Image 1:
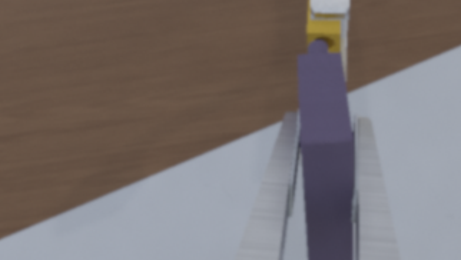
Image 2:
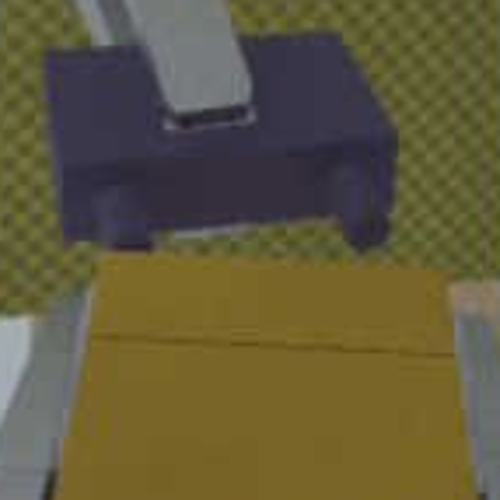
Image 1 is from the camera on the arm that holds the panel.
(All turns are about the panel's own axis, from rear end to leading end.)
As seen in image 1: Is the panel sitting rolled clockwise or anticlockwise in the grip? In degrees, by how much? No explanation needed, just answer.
anticlockwise, 4°

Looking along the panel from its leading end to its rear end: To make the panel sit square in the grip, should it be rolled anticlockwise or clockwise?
anticlockwise
